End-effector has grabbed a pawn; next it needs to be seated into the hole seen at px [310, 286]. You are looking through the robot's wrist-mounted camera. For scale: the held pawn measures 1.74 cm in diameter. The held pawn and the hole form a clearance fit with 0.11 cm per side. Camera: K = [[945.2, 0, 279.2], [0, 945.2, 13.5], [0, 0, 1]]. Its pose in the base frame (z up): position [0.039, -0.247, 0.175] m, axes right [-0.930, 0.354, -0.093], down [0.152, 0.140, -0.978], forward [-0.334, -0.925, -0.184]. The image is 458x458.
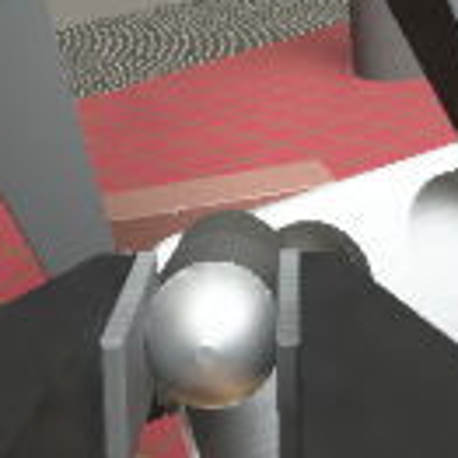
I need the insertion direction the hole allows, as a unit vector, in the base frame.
[-0.13, -0.86, -0.48]

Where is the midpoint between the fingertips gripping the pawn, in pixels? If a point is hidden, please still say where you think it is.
(220, 307)

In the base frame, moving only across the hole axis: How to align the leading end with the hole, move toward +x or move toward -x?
-x

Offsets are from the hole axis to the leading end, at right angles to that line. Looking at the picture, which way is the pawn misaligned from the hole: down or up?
Up

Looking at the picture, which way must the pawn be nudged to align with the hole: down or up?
Down

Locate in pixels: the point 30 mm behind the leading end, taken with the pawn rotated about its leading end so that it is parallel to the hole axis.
(255, 248)

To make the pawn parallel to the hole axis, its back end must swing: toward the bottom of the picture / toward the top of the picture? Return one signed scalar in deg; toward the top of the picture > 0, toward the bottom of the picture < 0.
18

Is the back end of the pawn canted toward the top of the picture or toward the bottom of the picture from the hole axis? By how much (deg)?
down, 18 deg

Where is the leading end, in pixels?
(231, 269)

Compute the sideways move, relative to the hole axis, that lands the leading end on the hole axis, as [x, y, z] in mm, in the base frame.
[-11.0, 3.7, -3.7]

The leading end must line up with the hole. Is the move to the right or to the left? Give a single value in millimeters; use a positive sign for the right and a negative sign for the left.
12.0

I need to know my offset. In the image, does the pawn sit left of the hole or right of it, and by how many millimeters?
Left of it, 12.0 mm

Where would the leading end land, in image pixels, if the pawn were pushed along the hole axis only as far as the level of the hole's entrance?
(229, 271)

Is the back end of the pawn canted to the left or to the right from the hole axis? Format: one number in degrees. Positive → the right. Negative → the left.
-9

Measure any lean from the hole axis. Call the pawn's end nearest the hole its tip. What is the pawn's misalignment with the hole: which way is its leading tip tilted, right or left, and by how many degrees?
Right, 9 degrees

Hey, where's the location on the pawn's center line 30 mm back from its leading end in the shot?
(213, 331)

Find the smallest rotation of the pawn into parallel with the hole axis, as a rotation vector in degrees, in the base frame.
[15, -8, 10]

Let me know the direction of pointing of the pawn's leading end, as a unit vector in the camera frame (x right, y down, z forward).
[0.02, 0.04, 1.00]

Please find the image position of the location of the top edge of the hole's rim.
(309, 219)
